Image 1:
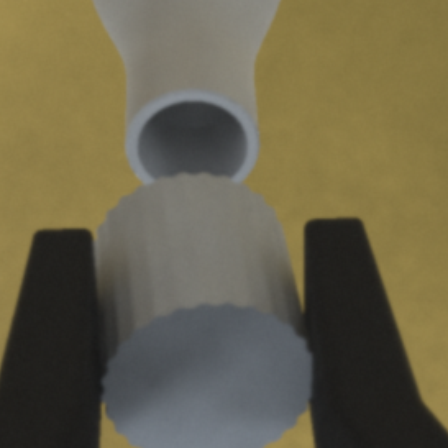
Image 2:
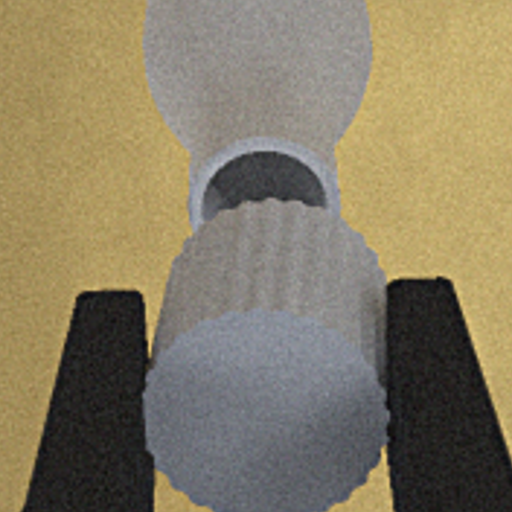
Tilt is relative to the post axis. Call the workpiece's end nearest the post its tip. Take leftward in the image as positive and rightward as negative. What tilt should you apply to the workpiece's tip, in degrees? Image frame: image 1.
-4°
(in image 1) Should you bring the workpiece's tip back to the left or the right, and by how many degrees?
The right, 4°
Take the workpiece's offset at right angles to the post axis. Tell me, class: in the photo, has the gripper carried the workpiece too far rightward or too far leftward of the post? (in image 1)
It has carried it too far leftward.
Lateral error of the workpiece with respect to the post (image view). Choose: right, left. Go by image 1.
Left
